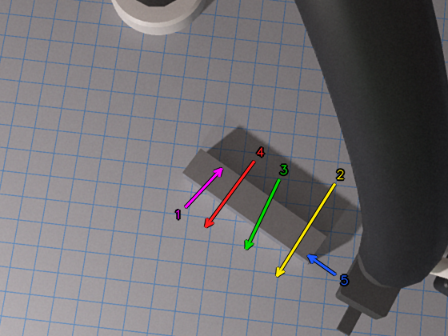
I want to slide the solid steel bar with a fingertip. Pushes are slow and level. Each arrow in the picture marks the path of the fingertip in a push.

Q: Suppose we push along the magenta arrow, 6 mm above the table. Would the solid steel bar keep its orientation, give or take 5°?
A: No.
